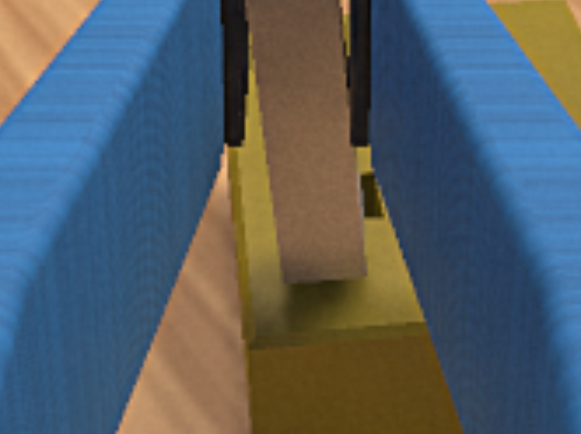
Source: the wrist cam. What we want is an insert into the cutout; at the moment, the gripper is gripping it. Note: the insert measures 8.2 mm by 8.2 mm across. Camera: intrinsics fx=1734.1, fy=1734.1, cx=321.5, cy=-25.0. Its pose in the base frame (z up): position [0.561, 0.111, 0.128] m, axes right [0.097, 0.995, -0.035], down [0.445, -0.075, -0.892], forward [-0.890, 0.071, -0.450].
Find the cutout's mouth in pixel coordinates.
(338, 197)
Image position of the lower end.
(324, 255)
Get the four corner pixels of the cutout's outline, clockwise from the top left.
(295, 178), (373, 172), (383, 217), (301, 224)
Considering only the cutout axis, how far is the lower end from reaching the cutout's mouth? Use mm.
1.8 mm
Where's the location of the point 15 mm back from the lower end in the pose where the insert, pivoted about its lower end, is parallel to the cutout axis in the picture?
(319, 126)
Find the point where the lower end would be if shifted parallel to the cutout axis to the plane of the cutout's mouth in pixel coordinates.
(325, 269)
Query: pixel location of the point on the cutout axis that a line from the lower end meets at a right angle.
(337, 183)
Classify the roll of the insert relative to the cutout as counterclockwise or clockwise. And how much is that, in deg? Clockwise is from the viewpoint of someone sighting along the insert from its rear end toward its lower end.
6° clockwise
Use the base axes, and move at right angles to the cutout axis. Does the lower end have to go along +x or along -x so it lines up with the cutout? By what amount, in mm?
12.4 mm -x
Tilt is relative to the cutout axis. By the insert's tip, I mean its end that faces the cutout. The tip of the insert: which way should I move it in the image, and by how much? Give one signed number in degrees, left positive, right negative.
4°
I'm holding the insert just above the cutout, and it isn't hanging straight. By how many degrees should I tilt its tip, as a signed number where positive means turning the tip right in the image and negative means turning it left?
-4°
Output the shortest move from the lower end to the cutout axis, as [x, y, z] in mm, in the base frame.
[-12.4, 2.6, 0.0]
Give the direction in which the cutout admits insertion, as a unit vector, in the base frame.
[0.00, 0.00, -1.00]
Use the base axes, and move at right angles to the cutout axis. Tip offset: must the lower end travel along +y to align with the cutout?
yes
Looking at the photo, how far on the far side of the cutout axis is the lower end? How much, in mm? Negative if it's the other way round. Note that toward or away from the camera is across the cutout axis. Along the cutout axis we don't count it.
-12.6
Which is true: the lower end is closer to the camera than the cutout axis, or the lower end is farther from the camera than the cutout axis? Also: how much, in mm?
12.6 mm closer
